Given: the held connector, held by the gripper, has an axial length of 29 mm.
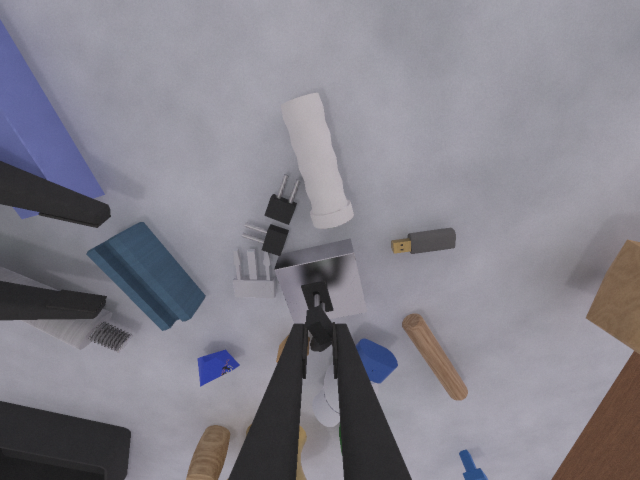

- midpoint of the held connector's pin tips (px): [319, 300]
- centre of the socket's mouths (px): [317, 299]
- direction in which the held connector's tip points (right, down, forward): [0.00, -0.45, 0.89]
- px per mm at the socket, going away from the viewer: 1.2
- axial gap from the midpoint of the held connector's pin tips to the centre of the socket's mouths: 2 mm
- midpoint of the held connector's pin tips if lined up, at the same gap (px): [317, 301]
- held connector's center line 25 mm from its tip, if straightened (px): [319, 327]
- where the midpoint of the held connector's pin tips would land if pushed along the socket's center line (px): [319, 298]
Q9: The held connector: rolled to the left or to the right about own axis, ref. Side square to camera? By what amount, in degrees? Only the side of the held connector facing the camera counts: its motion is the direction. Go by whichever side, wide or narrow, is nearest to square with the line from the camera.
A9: left, 28.5°
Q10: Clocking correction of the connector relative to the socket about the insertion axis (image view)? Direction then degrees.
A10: CW 14.0 deg
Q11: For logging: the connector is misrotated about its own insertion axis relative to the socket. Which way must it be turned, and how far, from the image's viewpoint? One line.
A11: clockwise 14.0 degrees
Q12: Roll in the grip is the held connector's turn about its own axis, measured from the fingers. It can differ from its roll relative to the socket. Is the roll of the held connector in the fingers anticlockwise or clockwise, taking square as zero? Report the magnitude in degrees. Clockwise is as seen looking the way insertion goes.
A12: anticlockwise, 28.3°
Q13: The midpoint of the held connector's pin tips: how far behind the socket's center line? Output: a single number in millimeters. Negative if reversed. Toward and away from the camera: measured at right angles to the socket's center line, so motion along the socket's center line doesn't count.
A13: -1
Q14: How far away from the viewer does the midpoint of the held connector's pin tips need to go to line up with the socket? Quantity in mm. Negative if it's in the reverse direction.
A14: +1
